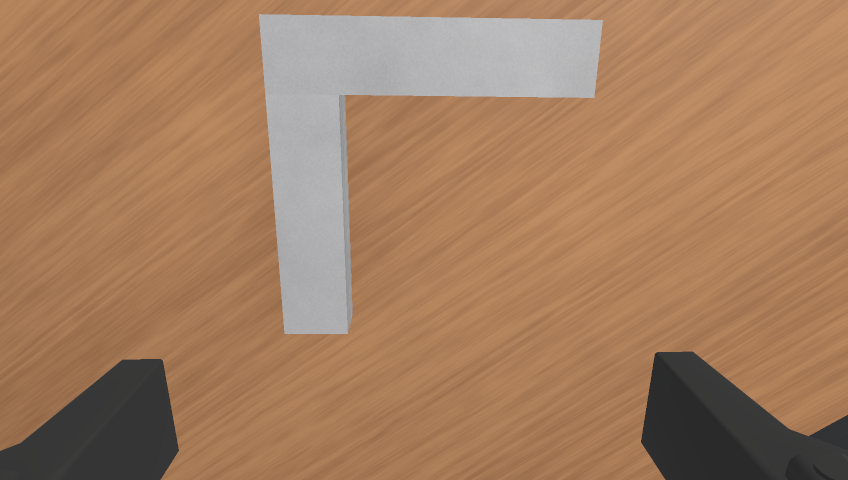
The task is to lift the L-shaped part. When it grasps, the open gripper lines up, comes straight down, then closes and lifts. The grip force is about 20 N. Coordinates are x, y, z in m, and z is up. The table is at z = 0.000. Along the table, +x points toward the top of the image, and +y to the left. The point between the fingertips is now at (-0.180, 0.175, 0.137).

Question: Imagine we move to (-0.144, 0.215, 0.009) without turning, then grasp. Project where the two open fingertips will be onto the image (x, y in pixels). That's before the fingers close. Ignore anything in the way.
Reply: (201, 129) and (411, 128)

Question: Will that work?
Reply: Yes
